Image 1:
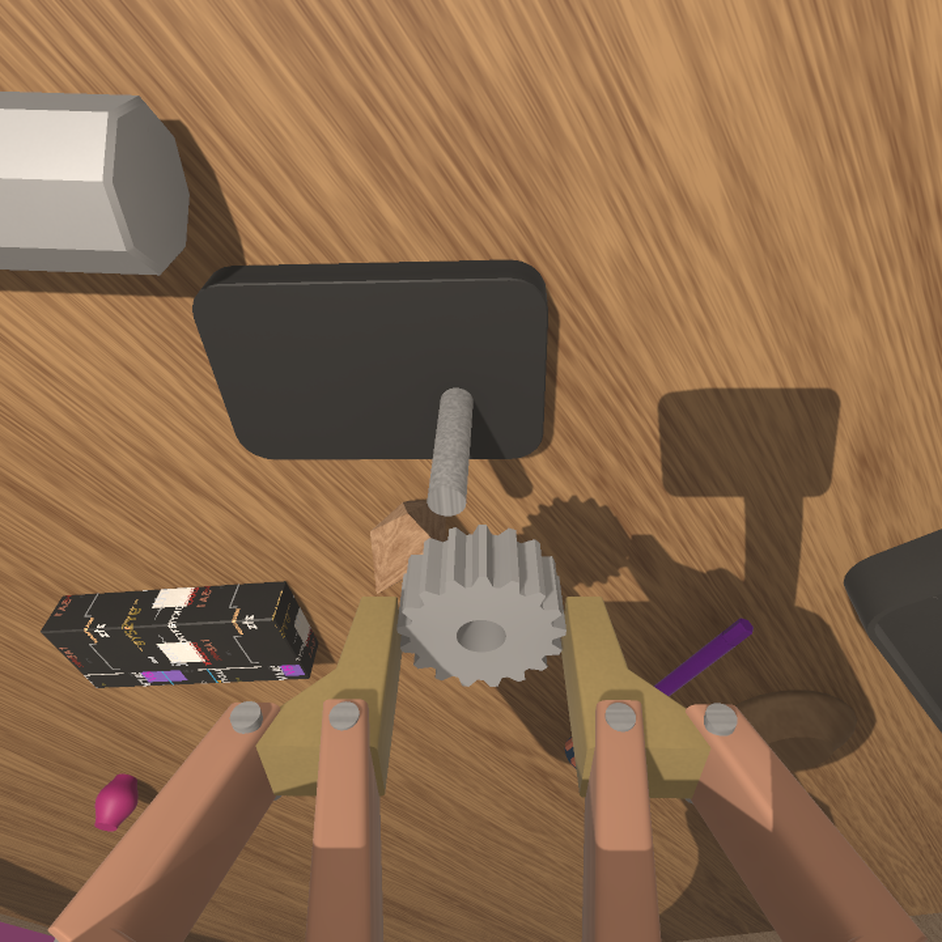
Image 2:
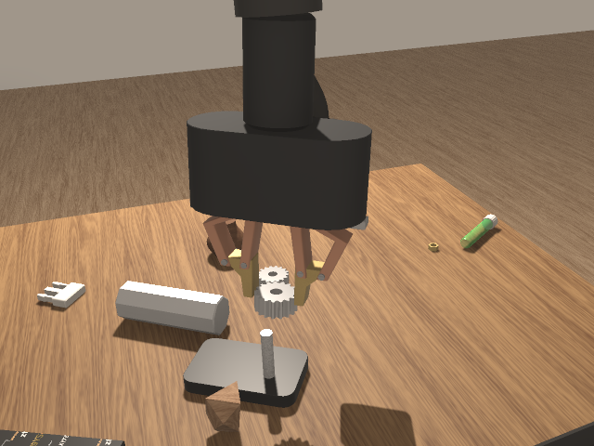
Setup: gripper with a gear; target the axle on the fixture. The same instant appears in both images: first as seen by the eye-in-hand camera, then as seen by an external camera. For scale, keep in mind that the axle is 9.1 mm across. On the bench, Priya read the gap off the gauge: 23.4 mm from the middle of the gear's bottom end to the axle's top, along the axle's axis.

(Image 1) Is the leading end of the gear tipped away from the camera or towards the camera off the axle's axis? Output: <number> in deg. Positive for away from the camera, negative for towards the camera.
5
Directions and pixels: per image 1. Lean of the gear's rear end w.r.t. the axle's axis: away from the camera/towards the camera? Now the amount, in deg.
Towards, 5 deg
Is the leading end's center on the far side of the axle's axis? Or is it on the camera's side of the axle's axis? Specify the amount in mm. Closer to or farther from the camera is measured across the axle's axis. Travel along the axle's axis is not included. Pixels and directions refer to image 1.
Camera's side, 1.0 mm
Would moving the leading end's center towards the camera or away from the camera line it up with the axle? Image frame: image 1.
Away
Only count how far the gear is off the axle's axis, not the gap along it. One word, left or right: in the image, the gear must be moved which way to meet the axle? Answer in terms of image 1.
left
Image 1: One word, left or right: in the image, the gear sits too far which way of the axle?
right
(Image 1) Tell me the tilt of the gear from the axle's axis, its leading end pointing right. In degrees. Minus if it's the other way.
-2
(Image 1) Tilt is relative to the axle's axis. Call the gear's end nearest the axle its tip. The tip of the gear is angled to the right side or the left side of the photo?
It is angled to the left side.
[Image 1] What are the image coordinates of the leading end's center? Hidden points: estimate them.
[481, 582]
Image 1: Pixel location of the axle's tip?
[446, 502]
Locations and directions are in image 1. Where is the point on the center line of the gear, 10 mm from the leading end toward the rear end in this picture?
[481, 621]
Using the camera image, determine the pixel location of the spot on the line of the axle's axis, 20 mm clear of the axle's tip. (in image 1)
[439, 569]
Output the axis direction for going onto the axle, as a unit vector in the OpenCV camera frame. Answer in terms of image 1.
[0.04, -0.66, 0.75]
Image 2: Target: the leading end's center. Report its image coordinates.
[276, 308]
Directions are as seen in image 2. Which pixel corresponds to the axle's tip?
[266, 332]
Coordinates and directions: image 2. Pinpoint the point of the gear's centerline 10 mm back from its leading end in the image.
[276, 296]
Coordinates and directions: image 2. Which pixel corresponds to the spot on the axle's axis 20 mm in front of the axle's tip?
[264, 310]
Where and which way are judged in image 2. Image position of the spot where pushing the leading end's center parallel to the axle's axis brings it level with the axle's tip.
[277, 334]
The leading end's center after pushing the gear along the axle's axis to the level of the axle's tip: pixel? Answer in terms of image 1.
[484, 502]
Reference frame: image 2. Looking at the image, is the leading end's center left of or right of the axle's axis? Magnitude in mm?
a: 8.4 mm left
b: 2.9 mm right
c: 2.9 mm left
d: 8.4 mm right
d
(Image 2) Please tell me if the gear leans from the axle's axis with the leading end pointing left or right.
Left
